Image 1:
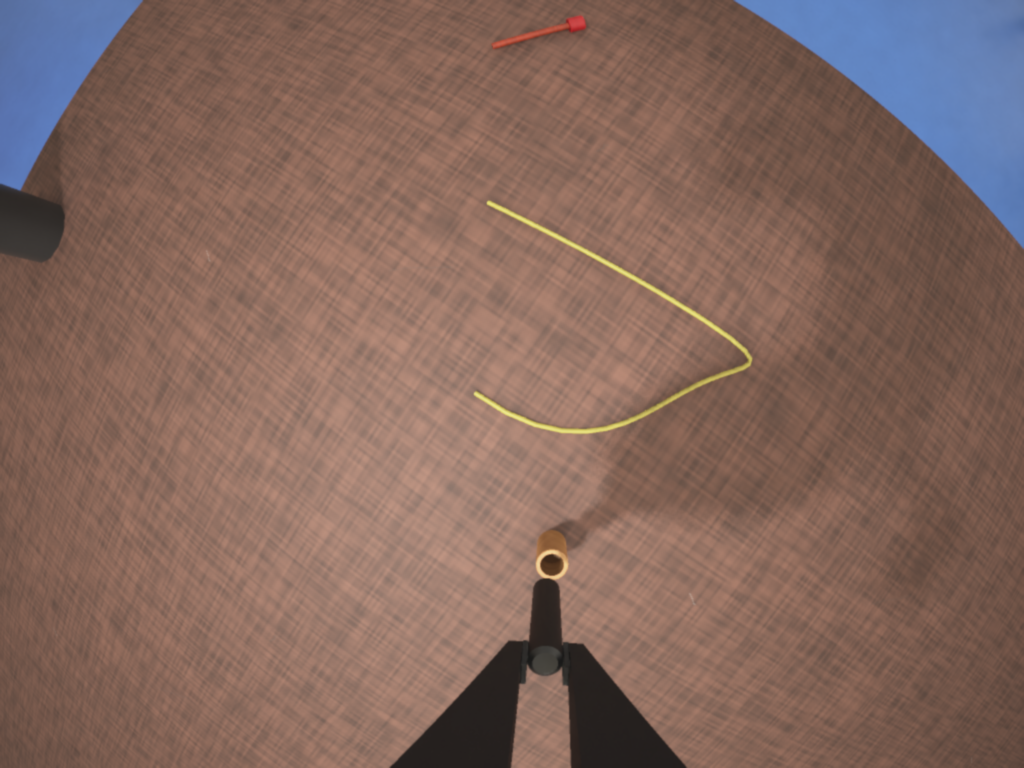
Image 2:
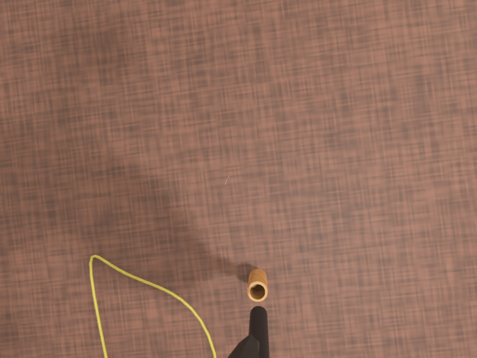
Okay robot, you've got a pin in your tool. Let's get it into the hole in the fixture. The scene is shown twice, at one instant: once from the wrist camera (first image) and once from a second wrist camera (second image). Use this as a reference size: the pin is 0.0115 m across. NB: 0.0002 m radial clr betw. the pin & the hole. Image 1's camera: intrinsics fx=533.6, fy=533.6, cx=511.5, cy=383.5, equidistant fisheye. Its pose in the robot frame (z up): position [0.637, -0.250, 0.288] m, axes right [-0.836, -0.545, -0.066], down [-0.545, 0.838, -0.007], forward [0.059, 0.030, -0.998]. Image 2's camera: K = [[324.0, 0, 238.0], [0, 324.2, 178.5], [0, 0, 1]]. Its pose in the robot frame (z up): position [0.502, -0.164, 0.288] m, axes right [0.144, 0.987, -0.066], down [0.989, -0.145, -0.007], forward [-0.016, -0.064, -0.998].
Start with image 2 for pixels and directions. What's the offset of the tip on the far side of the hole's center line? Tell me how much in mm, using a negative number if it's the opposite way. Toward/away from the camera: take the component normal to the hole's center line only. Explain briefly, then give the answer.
Image 2: tip at (258, 313), hole at (257, 291)
Image 1: tip at (546, 588), hole at (552, 564)
Let g be the gap along the axis, d the offset away from image 2's camera, and s the offset to the right in image 2
s ≈ 1.1 mm
In image 2 it looks 13.7 mm out along the axis: 0.32 g + 0.95 d - 0.01 s = 13.7
In image 1 it looks 10.4 mm out along the axis: 0.33 g - 0.66 d + 0.68 s = 10.4
Solving: g = 34.7 mm, d = 2.7 mm
Final answer: 2.7
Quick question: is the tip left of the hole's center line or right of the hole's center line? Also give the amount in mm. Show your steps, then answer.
Tip at (258, 313), hole at (257, 291)
Gap along the axis ≈ 34.9 mm
Pushed straight in, it lands at (258, 295)
Its miss has a component of 1.4 px right
Scale that way ≈ 1.28 px/mm
Offset = 1.4 / 1.28 = 1.1 mm
Final answer: right, 1.1 mm
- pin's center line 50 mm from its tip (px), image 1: (545, 640)
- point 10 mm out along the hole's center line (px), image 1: (552, 571)
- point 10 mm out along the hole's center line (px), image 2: (257, 296)
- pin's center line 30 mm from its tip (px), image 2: (258, 334)
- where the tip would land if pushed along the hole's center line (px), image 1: (546, 563)
